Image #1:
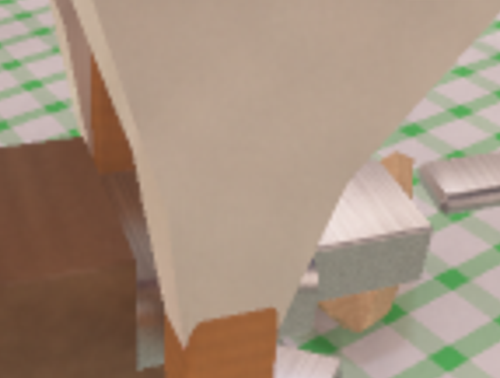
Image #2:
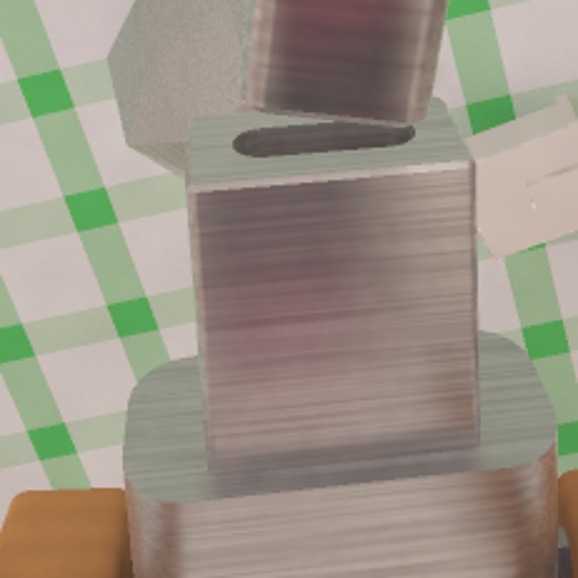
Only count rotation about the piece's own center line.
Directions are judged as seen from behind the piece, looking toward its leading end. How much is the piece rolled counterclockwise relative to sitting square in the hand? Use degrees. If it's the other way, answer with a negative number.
-5
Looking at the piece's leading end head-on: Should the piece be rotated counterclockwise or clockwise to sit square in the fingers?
Clockwise
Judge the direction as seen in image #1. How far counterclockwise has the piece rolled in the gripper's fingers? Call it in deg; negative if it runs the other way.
-5
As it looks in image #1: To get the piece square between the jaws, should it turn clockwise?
No
